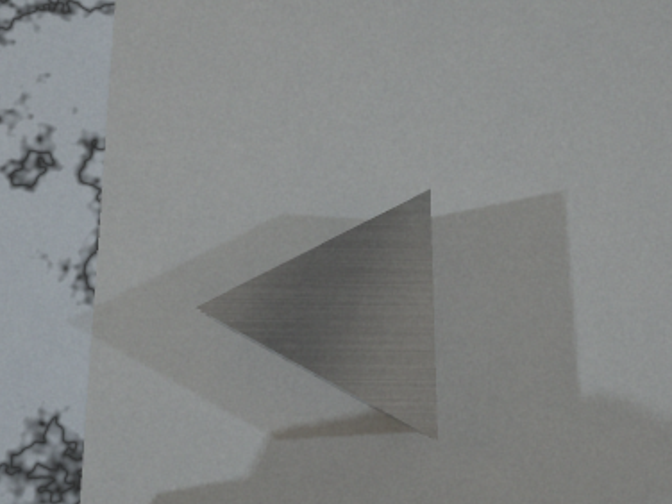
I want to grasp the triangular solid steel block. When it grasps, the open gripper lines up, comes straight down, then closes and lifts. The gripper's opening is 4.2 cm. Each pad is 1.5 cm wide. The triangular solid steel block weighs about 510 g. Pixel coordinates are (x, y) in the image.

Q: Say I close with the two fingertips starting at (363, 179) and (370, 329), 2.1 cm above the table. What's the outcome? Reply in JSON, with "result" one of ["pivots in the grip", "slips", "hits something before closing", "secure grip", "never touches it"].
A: {"result": "hits something before closing"}
